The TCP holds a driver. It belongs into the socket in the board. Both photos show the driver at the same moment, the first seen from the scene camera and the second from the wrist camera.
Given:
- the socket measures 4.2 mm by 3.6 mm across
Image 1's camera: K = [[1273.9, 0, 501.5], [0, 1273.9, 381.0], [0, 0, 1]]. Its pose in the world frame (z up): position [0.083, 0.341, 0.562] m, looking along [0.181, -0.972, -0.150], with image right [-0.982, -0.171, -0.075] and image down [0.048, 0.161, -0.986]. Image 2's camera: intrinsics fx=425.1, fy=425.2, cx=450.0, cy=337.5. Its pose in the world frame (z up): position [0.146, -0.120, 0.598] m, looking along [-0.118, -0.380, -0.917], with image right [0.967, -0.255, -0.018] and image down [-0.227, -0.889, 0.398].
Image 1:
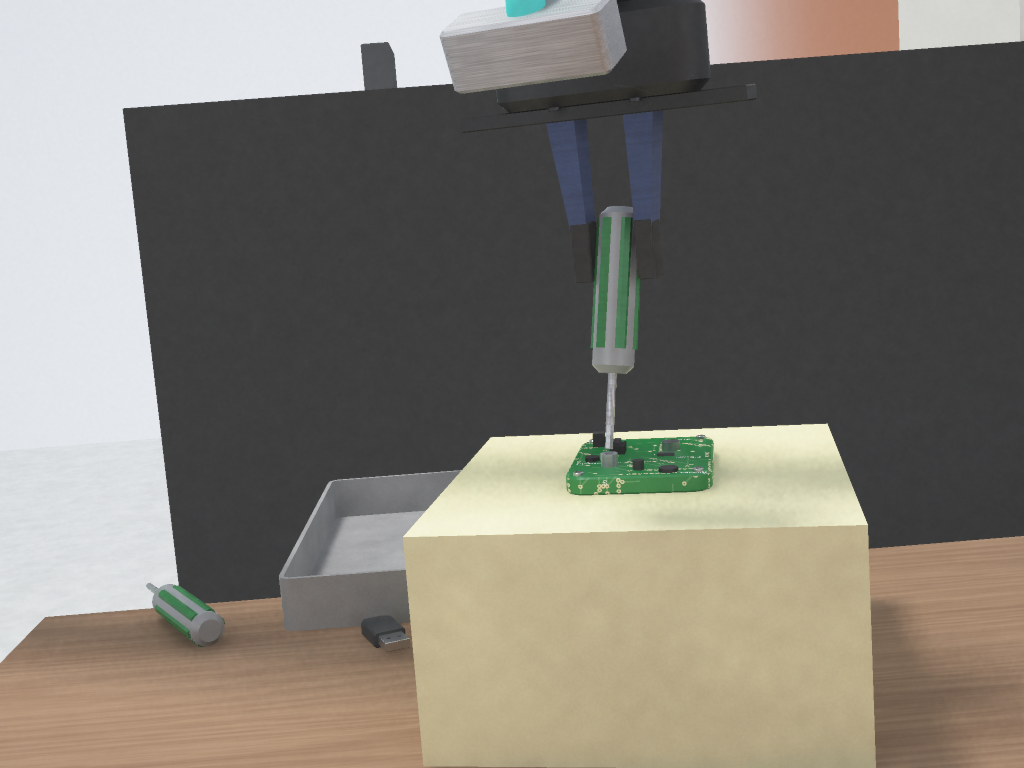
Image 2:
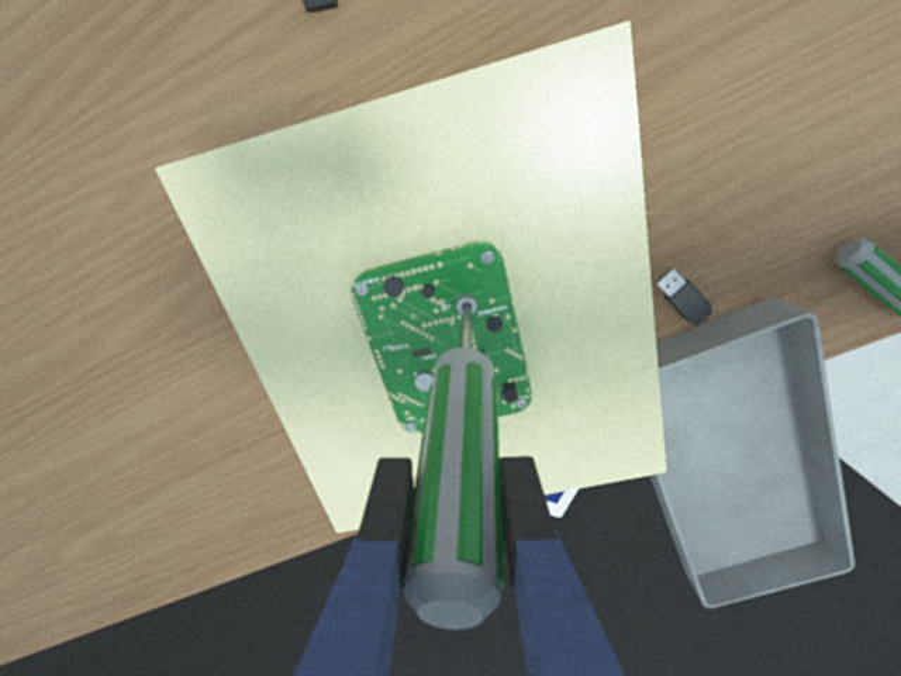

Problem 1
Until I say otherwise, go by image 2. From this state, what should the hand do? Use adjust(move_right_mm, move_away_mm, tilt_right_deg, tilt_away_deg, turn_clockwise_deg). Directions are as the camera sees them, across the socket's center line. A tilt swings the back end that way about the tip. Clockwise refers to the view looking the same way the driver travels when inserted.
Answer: adjust(-0.2, -0.6, 3, -12, -14)
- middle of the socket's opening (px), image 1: (609, 453)
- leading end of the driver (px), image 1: (608, 449)
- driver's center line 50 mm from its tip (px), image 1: (614, 327)
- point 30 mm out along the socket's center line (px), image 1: (604, 381)
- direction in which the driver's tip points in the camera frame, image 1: [-0.05, 1.00, -0.02]
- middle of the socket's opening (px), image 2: (466, 306)
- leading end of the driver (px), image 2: (467, 309)
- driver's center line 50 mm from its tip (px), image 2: (461, 408)
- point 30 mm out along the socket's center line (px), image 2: (468, 339)
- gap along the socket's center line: 2 mm
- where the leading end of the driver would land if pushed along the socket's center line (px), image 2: (467, 308)
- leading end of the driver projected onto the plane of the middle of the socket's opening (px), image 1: (608, 452)
